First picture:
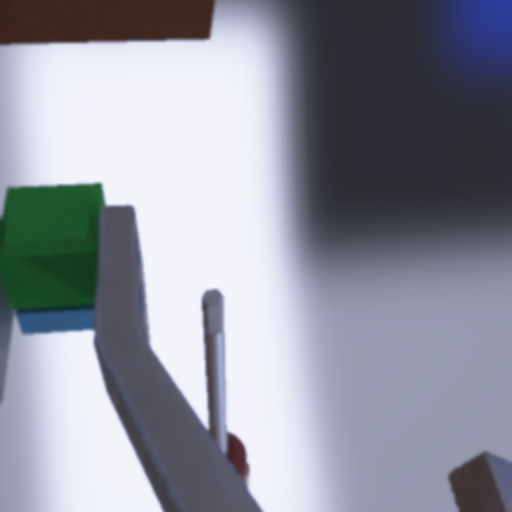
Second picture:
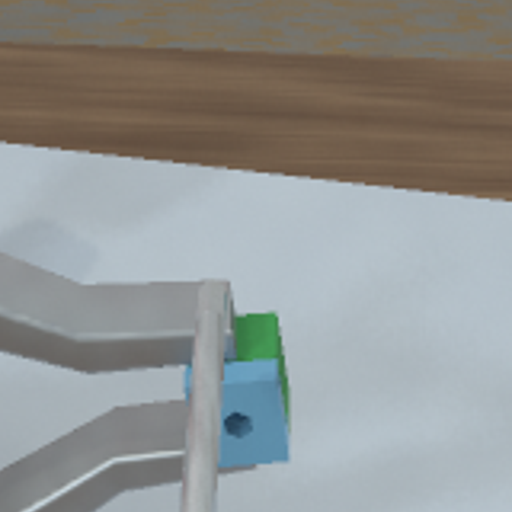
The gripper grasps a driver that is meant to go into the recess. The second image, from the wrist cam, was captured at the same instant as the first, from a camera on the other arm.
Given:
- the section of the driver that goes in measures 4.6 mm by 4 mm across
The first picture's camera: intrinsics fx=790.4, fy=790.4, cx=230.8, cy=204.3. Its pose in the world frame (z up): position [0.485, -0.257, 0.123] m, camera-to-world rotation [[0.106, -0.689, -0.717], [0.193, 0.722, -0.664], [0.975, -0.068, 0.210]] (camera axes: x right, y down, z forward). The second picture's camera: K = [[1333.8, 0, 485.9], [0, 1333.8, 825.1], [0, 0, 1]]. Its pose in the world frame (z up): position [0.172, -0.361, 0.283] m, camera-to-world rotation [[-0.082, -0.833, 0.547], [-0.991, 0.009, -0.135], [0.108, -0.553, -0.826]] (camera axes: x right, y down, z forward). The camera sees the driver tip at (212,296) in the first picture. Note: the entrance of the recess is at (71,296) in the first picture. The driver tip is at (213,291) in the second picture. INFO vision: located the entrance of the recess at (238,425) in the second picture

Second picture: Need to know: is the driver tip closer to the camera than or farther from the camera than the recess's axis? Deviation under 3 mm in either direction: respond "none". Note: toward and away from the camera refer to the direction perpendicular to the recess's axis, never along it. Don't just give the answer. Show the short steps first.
The second picture: tip at (213,291), recess at (238,425)
The first picture: tip at (212,296), recess at (71,296)
Let g be the gap along the axis, d the offset away from the second picture's camera, and s the offset to the right in the second picture
s ≈ -5.3 mm
In the second picture it looks -20.0 mm out along the axis: 0.55 g + 0.83 d + 0.02 s = -20.0
In the first picture it looks 25.9 mm across the axis (right is positive): -1.0 d + 0.04 s = 25.9
Solving: g = 3.2 mm, d = -26.1 mm
Final answer: closer
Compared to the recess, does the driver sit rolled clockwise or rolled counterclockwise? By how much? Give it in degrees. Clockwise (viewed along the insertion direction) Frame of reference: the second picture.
clockwise, 3 degrees
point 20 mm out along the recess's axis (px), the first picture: (86,353)
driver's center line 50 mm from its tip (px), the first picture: (217,418)
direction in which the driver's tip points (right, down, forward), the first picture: [-0.01, -0.68, -0.74]
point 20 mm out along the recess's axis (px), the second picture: (235,494)
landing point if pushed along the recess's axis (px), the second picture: (214,280)
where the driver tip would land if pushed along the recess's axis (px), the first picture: (212,285)
